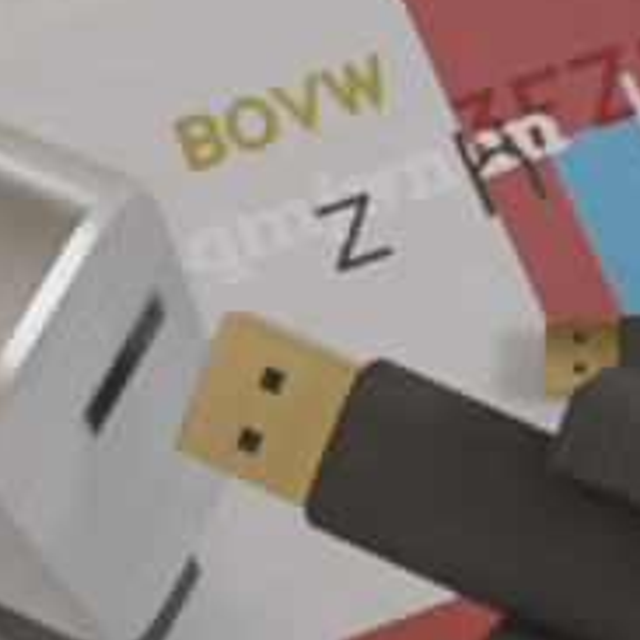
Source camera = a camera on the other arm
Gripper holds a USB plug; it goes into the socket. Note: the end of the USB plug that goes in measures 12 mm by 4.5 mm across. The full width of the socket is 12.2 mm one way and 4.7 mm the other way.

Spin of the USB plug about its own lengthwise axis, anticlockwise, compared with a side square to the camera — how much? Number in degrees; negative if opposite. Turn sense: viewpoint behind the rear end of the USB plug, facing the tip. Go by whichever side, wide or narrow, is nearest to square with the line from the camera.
15
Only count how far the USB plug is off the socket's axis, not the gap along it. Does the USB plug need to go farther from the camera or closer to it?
Farther from the camera, by 5 mm.
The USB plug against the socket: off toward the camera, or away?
toward the camera
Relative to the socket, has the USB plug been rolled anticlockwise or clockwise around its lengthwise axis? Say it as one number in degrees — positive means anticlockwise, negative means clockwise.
33
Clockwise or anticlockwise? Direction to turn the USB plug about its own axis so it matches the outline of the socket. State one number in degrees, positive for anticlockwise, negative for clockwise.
-33
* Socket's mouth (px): (125, 364)
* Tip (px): (207, 377)
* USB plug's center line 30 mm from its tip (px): (545, 532)
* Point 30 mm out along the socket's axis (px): (445, 505)
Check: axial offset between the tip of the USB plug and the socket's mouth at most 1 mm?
No
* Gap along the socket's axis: 9 mm
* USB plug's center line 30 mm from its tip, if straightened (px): (546, 526)
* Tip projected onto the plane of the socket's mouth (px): (111, 336)
